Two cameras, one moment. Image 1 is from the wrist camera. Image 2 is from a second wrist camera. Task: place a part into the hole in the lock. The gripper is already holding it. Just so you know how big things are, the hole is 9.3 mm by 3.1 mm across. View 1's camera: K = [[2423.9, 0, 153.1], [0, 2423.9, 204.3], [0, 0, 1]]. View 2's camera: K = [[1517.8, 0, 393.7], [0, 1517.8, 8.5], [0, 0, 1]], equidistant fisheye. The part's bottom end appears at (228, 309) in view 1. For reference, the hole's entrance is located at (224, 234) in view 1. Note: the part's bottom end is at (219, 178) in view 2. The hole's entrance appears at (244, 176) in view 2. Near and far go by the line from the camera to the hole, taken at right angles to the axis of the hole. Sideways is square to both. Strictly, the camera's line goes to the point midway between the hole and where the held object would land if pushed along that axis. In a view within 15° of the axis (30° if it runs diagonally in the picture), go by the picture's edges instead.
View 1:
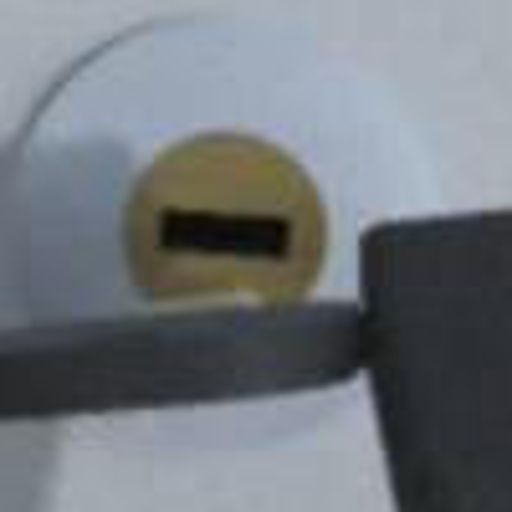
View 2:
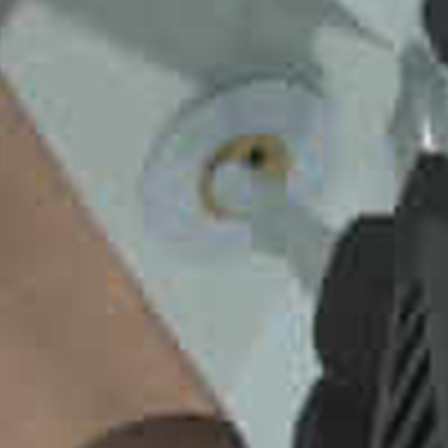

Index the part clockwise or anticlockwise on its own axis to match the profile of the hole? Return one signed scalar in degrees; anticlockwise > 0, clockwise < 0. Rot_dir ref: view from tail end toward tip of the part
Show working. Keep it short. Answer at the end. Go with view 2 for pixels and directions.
Across its tip, its midline runs from (216, 187) to (221, 170)
Matched to the hole, that would run from (215, 187) to (223, 170)
So it's rolled about 10° anticlockwise
So: -10

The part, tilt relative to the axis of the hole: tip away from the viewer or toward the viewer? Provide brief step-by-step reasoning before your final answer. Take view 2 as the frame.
Tip at (219, 178)
30 mm back along its center line: (344, 282)
If it were straight, that would be at (331, 308)
The difference has a component of 10.2 px toward the viewer
At about 5.13 px/mm, that's 10.2 / 5.13 = 2.0 mm
Its tail end leans asin(2.0 / 30) = 4° that way, so its tip points away from the viewer
So: away

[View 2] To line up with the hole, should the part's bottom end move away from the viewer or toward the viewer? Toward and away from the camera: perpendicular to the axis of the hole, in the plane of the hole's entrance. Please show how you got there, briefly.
Tip at (219, 178), hole at (244, 176)
Gap along the axis ≈ 1.4 mm
Pushed straight in, it lands at (214, 173)
Its miss has a component of 22.2 px toward the viewer
Scale that way ≈ 5.13 px/mm
Offset = 22.2 / 5.13 = 4.3 mm
So: away

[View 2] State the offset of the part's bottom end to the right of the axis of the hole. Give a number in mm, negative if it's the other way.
-2.9

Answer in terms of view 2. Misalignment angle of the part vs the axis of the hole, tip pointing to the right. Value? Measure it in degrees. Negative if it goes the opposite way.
-6

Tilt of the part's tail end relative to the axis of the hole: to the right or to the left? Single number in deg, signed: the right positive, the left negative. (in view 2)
6

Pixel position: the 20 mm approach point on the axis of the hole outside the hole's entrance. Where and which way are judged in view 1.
(230, 245)

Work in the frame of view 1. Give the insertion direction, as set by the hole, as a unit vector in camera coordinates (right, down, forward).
[0.01, -0.02, 1.00]

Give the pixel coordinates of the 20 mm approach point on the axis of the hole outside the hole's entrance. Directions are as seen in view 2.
(317, 258)

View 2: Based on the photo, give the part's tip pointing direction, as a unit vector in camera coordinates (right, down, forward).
[-0.59, -0.34, 0.73]

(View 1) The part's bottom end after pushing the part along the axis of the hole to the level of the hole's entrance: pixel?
(228, 307)
